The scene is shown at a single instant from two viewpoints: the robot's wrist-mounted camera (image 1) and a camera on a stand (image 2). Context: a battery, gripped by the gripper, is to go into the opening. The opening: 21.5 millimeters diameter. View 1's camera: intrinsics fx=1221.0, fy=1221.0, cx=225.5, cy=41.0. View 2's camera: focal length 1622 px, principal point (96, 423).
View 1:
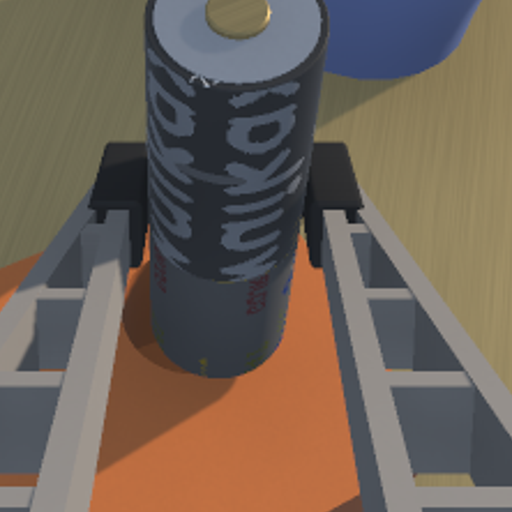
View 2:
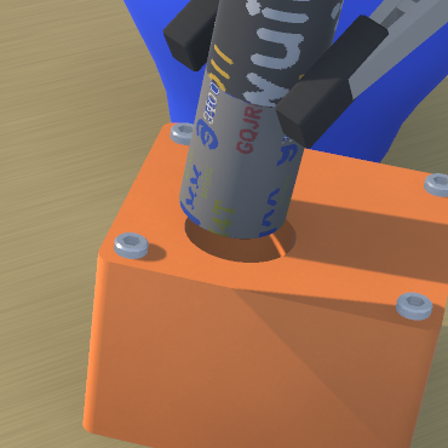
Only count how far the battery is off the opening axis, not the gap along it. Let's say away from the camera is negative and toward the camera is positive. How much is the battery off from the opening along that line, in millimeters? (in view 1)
+1.2 mm

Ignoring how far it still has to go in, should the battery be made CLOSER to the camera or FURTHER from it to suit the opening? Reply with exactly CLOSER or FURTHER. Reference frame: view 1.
FURTHER

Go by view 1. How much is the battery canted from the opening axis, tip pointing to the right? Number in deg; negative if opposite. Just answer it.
+5

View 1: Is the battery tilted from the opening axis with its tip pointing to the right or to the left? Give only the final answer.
Right

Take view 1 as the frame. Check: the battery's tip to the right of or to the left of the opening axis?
Right

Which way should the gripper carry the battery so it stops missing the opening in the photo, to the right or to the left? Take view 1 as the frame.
It should carry it to the left.
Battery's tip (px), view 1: (218, 316)
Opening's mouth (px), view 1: (189, 310)
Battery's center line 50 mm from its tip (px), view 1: (230, 123)
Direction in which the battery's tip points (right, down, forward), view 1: [-0.04, 0.65, 0.76]
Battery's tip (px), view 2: (232, 207)
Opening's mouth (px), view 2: (240, 231)
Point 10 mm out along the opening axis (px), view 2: (247, 186)
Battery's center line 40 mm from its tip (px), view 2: (276, 22)
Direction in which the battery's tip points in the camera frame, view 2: [-0.14, 0.72, 0.68]
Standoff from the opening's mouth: 2.4 mm
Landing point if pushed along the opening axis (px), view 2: (230, 218)
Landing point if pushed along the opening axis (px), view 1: (216, 323)

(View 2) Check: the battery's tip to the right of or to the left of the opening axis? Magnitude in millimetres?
Left, 2.2 mm

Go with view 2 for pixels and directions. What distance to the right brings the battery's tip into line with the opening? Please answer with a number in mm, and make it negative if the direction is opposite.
+2.2

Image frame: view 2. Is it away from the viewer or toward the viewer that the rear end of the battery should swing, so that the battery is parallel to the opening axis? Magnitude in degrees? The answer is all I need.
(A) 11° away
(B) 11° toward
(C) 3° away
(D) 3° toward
C
